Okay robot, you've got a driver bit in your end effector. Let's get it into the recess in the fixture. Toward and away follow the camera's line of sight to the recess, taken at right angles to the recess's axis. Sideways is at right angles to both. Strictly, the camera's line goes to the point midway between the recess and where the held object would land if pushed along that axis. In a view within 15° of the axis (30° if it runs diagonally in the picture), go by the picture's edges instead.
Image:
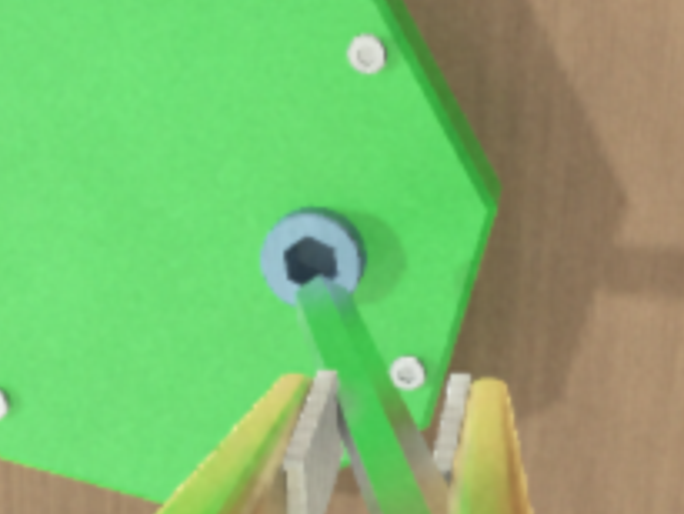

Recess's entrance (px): (310, 263)
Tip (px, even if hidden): (321, 302)
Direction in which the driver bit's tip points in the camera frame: [-0.31, -0.35, 0.89]
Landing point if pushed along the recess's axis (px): (332, 282)
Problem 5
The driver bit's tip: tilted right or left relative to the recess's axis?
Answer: Left
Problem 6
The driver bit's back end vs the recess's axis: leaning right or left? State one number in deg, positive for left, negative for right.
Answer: -15
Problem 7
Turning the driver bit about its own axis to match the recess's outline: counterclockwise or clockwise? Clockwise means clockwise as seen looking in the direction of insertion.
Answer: Counterclockwise
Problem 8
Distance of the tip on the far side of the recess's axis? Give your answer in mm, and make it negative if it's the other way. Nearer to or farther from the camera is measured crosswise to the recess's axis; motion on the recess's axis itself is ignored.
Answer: 0.7
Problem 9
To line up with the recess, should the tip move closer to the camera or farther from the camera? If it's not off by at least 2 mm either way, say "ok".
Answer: ok
